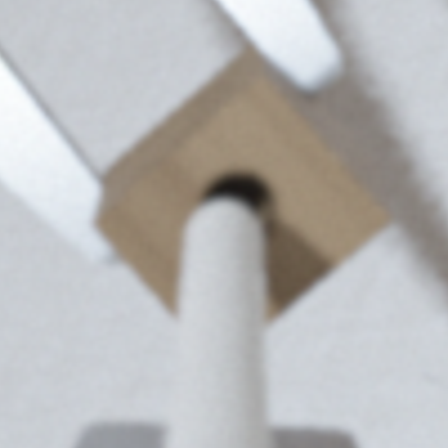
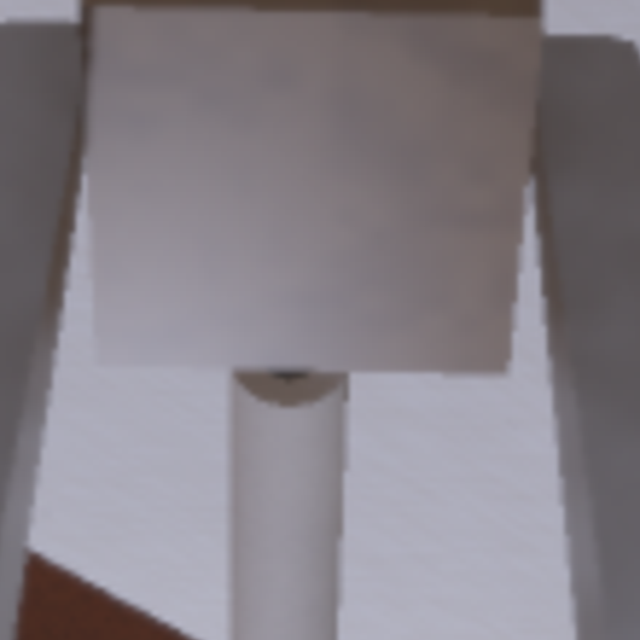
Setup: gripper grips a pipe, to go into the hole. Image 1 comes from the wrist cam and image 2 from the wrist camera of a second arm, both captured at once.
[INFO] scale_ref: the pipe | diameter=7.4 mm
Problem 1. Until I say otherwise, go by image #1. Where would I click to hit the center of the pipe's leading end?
(223, 238)
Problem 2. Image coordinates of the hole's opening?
(239, 210)
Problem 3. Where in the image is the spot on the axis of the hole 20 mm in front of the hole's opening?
(240, 256)
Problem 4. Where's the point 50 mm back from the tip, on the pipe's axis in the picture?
(219, 390)
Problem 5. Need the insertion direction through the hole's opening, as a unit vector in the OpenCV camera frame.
[0.01, -0.16, 0.99]
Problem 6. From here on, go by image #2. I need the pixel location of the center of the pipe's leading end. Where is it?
(289, 357)
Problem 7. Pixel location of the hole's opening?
(319, 250)
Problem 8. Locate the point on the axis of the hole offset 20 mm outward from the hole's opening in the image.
(313, 449)
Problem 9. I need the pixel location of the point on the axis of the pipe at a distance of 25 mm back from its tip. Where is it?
(285, 585)
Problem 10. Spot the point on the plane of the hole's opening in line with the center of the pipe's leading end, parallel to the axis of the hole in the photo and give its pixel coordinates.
(291, 256)
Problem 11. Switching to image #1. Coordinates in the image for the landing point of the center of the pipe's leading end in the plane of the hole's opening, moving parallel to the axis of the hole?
(224, 216)
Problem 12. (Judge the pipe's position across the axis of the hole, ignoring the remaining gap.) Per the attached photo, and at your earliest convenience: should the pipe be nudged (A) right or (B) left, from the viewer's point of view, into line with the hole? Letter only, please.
A
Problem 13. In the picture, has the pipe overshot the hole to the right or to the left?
It has overshot to the left.
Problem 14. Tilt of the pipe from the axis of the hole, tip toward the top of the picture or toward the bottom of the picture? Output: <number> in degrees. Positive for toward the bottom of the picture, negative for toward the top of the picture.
0.0
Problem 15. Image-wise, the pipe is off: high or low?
Low
